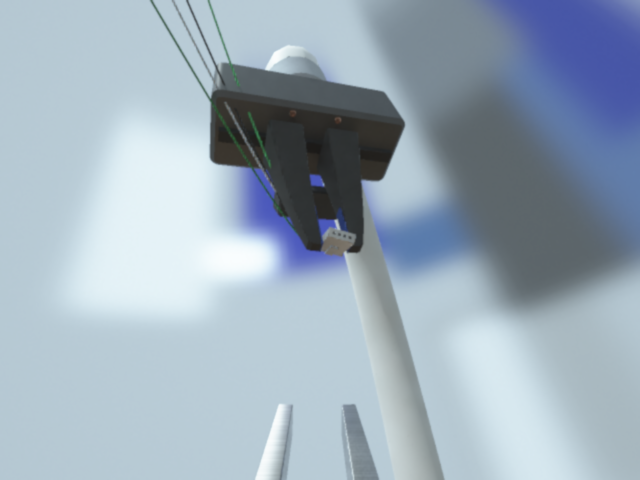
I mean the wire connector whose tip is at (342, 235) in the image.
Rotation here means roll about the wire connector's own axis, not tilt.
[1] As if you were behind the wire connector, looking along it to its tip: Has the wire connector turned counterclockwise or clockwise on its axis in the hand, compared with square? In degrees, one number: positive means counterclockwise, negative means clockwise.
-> 13
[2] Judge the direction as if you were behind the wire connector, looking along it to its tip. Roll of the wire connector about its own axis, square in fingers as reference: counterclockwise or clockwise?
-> Counterclockwise
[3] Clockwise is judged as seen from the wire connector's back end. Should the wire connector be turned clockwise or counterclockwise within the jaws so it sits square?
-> Clockwise
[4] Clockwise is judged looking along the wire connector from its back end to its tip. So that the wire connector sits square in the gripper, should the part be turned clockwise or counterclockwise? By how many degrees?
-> Clockwise, 13°
